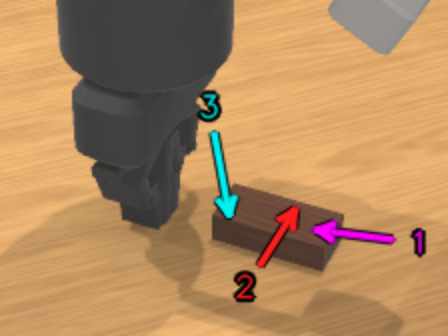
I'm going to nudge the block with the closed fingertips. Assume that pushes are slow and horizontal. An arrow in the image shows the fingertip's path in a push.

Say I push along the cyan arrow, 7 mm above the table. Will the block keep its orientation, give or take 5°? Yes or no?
No
